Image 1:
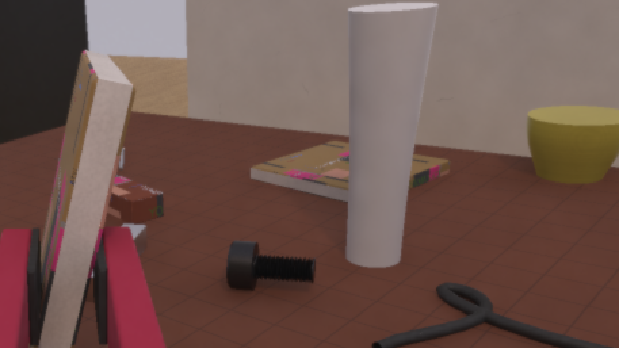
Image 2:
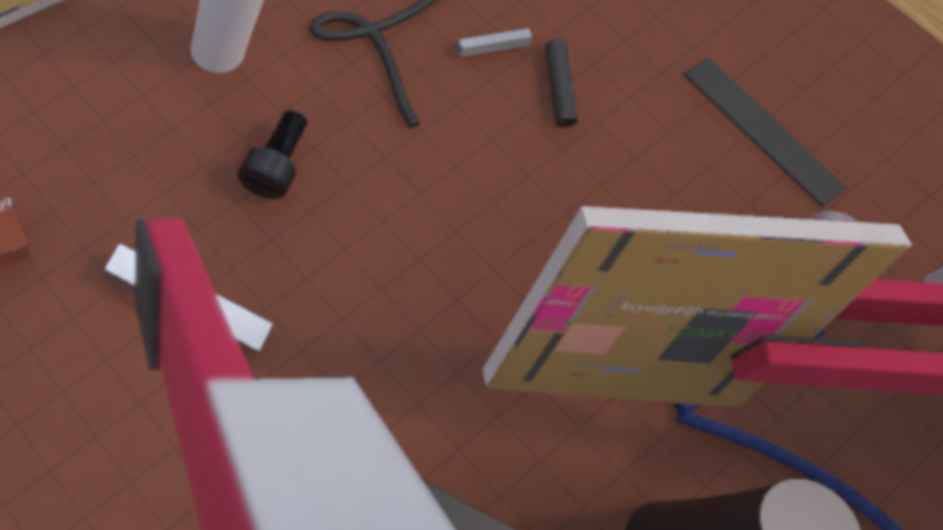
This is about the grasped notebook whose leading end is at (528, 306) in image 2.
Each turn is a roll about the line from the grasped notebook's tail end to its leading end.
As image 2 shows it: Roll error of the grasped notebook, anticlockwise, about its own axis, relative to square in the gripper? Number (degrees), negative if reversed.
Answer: 13.1
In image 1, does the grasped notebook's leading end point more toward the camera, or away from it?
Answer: away
